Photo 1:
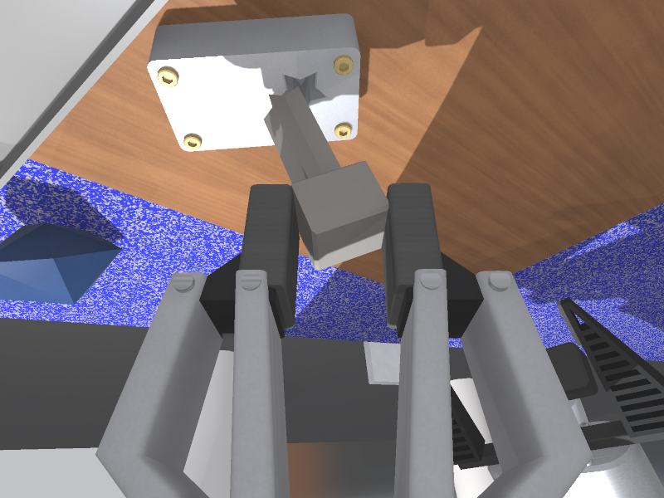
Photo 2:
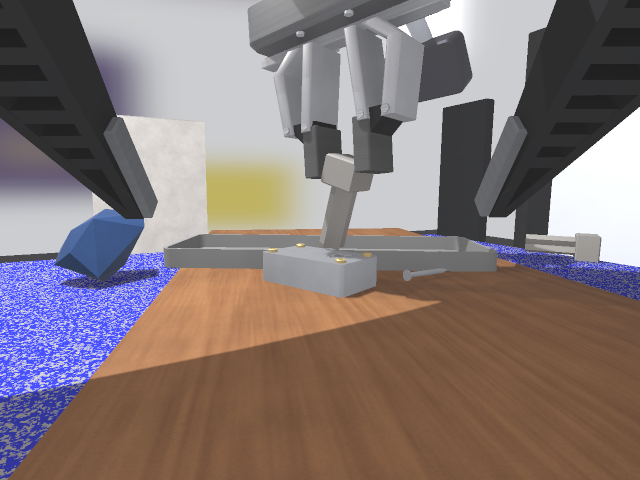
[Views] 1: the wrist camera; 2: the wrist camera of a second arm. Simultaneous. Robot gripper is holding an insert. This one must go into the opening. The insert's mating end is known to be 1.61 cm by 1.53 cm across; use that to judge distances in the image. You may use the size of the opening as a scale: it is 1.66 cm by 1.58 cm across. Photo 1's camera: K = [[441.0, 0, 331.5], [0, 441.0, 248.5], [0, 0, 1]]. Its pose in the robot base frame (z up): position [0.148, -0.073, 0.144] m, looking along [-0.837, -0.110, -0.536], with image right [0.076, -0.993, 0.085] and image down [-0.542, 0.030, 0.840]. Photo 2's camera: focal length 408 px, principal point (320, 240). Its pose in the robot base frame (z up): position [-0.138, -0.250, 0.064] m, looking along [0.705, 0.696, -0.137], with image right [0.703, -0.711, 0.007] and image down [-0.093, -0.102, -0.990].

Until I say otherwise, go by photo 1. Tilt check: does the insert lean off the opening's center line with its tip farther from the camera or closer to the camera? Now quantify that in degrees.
closer, 2 deg

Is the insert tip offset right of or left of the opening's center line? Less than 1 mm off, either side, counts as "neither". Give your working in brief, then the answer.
Tip at (285, 106), opening at (301, 93)
Gap along the axis ≈ 5.8 mm
Pushed straight in, it lands at (285, 95)
Its miss has a component of 16.7 px left
Scale that way ≈ 2.96 px/mm
Offset = 16.7 / 2.96 = 5.6 mm
Final answer: left

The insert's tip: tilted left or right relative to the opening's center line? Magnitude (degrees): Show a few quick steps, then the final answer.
Tip at (285, 106)
50 mm back along its center line: (342, 223)
If it were straight, that would be at (290, 229)
The difference has a component of 52.5 px right
At about 3.63 px/mm, that's 52.5 / 3.63 = 14.5 mm
Its rear end leans asin(14.5 / 50) = 17° that way, so its tip points left
Final answer: left, 17 deg

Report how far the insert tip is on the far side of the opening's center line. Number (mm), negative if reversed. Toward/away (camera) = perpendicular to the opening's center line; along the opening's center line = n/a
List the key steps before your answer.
Photo 1: tip at (285, 106), opening at (301, 93)
Photo 2: tip at (331, 245), opening at (338, 255)
Let g be the gap along the axis, d the offset away from photo 1's camera, and s the offset to the right in photo 1
s ≈ -5.6 mm
In photo 1 it looks 4.0 mm out along the axis: 0.61 g + 0.79 d + 0.02 s = 4.0
In photo 2 it looks 6.2 mm out along the axis: 0.98 g - 0.14 d - 0.11 s = 6.2
Solving: g = 5.8 mm, d = 0.7 mm
Final answer: 0.7
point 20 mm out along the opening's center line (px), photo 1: (304, 134)
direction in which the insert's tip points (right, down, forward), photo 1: [-0.37, -0.80, 0.47]
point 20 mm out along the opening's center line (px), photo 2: (339, 223)
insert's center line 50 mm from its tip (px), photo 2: (349, 168)
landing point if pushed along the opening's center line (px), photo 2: (331, 254)

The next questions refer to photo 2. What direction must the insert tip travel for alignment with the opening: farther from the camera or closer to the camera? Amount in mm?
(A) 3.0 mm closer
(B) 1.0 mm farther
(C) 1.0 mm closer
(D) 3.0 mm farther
A
